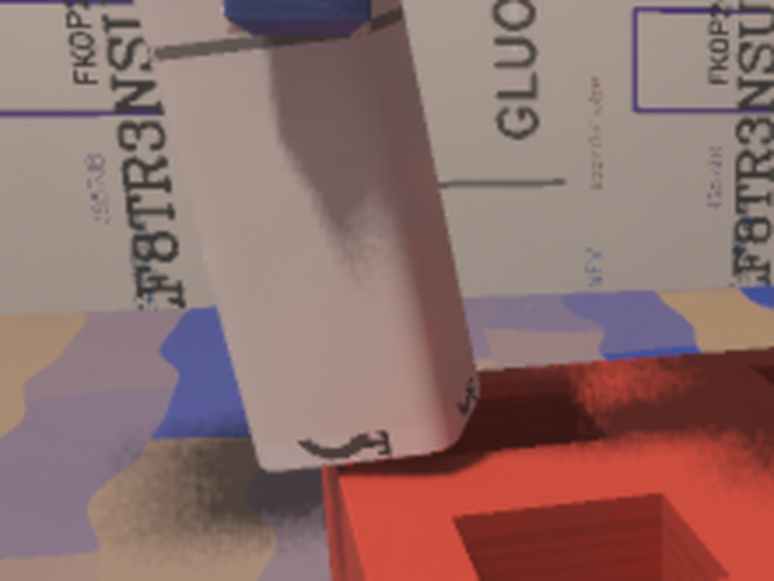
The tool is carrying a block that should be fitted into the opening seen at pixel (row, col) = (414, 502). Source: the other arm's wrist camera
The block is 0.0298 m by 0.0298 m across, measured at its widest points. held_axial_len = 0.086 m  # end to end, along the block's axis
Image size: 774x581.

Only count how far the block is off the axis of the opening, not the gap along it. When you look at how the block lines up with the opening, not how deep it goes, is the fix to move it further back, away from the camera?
Yes
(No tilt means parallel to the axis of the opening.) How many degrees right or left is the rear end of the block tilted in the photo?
8.4° left.
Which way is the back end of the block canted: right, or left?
It's canted left.
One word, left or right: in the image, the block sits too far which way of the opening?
left
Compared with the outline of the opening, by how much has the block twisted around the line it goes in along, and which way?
Clockwise, 19.5°.
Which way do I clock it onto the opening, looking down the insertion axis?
Counterclockwise
